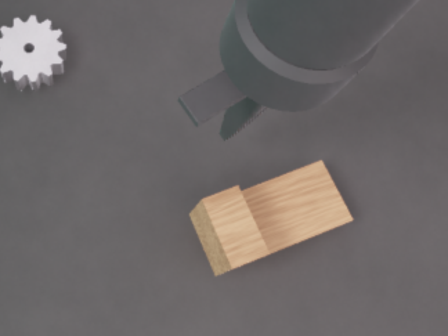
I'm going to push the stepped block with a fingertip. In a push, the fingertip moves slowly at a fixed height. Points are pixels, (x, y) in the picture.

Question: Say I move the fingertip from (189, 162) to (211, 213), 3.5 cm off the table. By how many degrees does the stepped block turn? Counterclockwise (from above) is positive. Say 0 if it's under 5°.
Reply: 12
